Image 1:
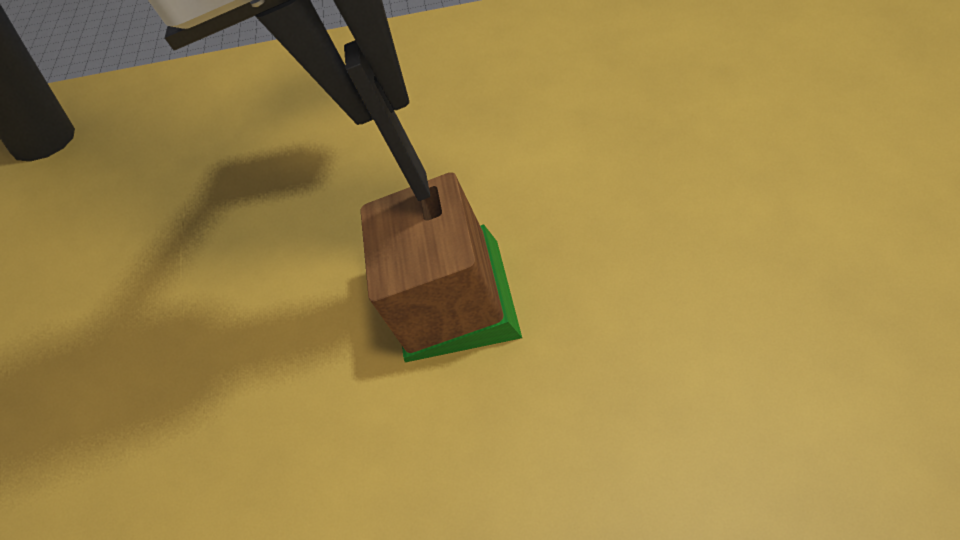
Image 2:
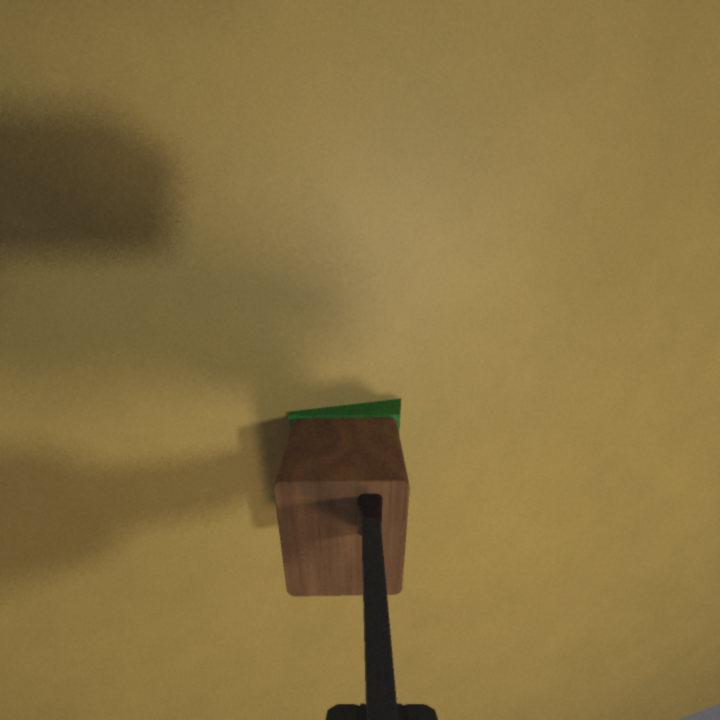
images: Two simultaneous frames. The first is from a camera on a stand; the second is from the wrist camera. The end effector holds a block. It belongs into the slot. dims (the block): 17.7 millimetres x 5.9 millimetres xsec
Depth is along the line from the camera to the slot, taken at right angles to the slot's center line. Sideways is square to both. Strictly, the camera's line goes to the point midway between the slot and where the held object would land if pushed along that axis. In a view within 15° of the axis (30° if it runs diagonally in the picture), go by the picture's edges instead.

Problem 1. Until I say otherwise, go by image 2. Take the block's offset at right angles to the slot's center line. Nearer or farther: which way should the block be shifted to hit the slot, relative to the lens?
Farther
